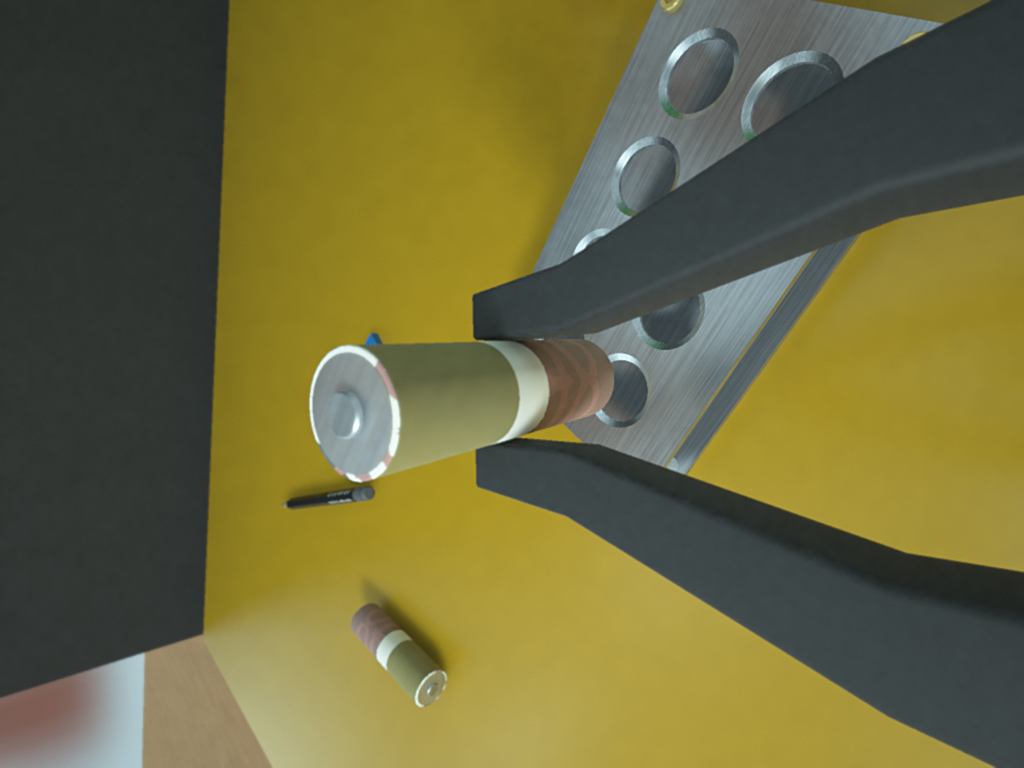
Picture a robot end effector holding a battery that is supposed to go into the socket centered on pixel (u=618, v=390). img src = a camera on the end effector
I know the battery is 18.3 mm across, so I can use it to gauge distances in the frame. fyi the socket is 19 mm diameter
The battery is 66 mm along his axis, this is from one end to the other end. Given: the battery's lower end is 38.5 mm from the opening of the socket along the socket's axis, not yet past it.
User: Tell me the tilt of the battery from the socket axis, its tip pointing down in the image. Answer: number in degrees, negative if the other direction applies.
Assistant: -4
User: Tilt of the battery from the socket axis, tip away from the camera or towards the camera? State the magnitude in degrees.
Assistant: away, 10°
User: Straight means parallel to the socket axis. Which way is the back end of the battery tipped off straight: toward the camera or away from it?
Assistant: The back end is tipped toward the camera.
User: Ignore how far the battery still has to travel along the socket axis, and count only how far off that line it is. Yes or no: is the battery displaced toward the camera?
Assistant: Yes
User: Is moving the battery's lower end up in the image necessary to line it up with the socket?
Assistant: no
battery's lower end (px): (578, 378)
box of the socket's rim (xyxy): [593, 359, 645, 421]
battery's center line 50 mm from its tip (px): (428, 401)
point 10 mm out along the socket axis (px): (598, 391)
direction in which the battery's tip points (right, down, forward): [0.57, -0.08, 0.82]
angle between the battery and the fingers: 80°
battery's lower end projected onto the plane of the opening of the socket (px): (662, 377)
